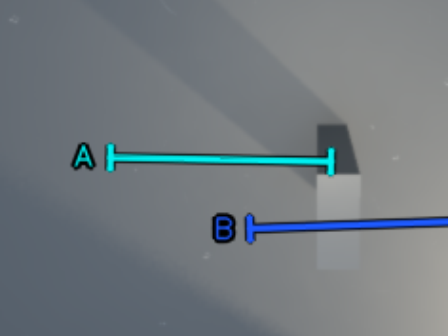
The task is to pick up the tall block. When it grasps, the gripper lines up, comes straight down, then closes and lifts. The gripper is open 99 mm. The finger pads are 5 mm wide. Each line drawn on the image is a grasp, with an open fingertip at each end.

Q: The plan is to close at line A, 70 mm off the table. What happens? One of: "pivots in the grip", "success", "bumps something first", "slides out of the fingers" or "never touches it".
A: bumps something first
